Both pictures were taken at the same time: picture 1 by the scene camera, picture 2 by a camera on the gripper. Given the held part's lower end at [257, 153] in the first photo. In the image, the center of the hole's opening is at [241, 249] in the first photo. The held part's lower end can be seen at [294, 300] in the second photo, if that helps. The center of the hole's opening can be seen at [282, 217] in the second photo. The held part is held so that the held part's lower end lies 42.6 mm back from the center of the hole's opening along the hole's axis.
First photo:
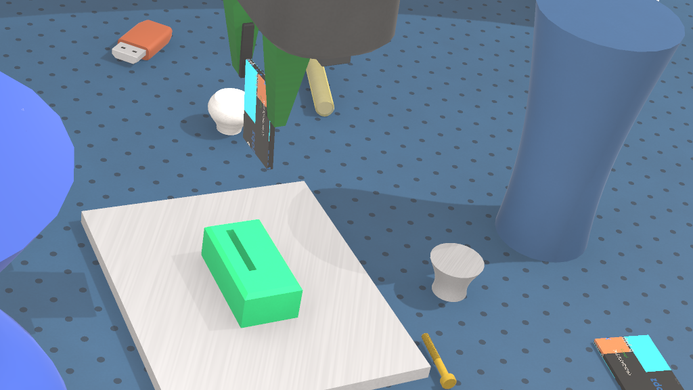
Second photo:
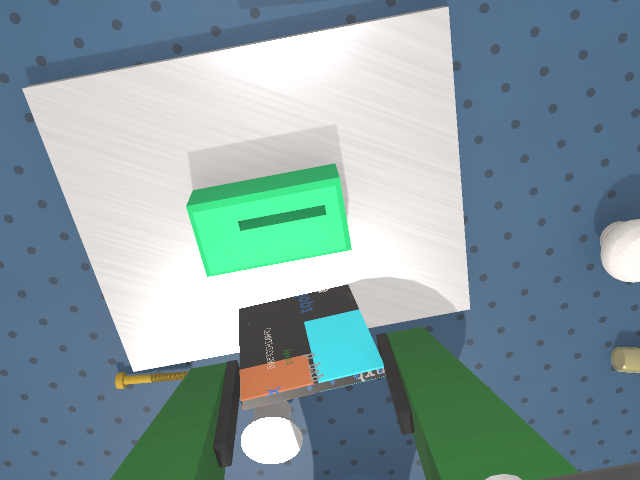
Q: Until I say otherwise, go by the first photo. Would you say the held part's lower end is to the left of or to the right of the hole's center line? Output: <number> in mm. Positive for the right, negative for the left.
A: 1.2

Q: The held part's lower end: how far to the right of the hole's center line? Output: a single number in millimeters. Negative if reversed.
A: 1.2

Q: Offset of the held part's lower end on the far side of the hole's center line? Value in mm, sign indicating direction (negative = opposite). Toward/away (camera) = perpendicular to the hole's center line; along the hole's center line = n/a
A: 2.7

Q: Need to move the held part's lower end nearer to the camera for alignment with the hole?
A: yes

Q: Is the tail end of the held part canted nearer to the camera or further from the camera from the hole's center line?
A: further

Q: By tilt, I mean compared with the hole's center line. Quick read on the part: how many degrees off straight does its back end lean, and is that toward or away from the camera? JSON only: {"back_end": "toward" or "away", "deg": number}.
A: {"back_end": "away", "deg": 3}

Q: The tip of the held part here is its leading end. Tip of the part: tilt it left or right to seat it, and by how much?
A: Left by 5°

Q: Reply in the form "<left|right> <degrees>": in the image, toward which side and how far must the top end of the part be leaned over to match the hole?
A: right 5
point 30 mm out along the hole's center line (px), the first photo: [249, 185]
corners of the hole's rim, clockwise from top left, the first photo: [225, 230], [233, 229], [256, 269], [249, 271]
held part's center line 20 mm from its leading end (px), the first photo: [259, 104]
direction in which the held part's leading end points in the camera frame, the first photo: [-0.08, 0.84, 0.53]
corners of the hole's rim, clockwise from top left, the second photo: [237, 221], [324, 204], [326, 214], [240, 231]
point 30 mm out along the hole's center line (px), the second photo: [283, 266]
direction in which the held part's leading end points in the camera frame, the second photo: [-0.14, -0.35, 0.93]
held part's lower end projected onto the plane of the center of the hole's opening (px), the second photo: [290, 223]
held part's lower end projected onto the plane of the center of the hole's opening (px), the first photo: [244, 245]

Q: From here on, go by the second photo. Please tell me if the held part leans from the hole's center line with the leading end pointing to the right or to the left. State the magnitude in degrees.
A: 4° left

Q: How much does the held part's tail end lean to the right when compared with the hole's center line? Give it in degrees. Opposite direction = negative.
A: 4

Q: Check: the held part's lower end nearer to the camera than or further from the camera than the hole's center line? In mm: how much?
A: 1.9 mm further

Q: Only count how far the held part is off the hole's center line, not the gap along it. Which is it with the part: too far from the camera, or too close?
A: Too far from the camera, 1.9 mm.
